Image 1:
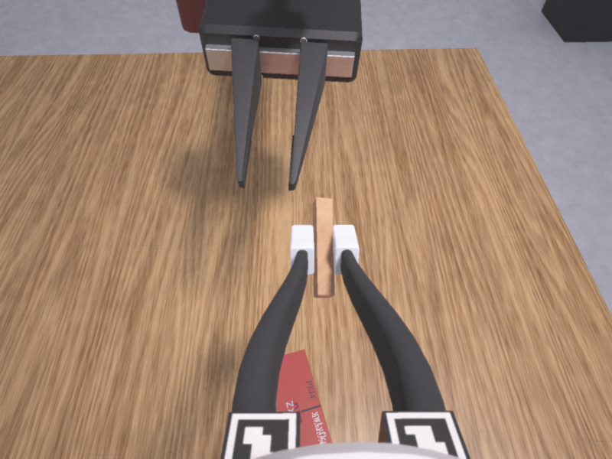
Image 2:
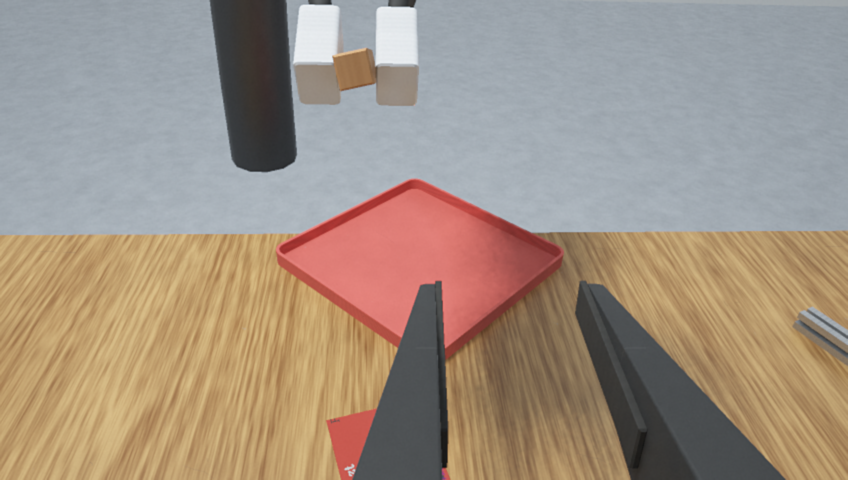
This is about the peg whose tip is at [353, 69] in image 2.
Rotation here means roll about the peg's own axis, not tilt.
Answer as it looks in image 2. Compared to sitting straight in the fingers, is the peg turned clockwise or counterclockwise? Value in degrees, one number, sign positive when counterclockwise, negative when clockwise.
+13

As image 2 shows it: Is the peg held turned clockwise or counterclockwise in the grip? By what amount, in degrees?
13 deg counterclockwise

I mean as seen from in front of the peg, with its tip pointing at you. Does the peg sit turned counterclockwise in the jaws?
Yes

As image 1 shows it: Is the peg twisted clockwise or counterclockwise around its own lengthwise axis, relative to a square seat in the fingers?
Clockwise
